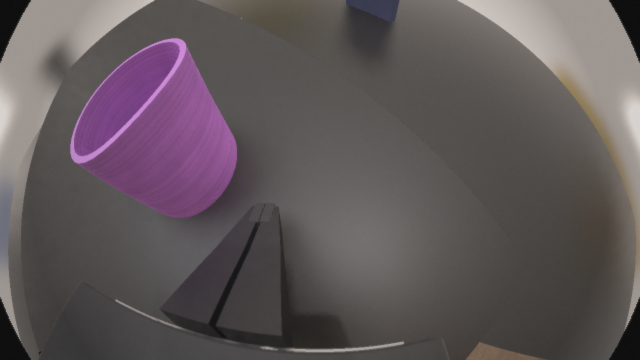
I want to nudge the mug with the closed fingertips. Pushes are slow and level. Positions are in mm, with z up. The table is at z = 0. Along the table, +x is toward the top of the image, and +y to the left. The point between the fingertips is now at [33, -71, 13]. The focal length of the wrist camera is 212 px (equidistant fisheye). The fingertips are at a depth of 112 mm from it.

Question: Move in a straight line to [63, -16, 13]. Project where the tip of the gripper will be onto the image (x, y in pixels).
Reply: [195, 169]

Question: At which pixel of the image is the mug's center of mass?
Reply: [160, 136]

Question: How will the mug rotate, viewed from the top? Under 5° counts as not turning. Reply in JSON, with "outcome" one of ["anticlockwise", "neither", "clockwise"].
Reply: {"outcome": "neither"}

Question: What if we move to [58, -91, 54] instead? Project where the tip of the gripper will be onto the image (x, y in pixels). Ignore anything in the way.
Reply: [299, 134]

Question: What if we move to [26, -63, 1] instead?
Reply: [259, 233]
